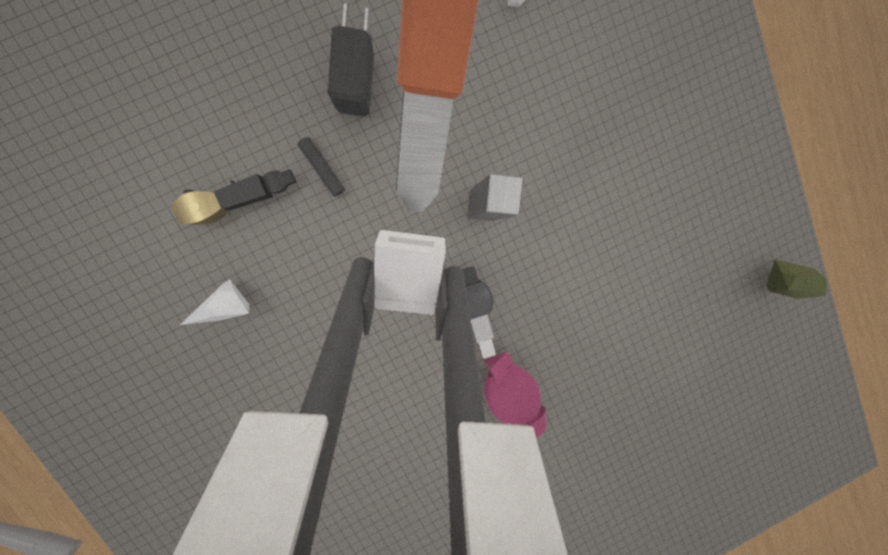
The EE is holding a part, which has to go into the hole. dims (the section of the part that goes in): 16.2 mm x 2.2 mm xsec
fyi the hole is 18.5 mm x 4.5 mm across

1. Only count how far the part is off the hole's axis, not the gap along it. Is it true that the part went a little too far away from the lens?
Yes

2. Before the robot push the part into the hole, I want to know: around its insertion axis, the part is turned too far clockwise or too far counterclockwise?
Too far counterclockwise

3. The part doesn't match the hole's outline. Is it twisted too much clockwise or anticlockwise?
anticlockwise

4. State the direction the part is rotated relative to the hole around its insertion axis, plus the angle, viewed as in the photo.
counterclockwise, 17°
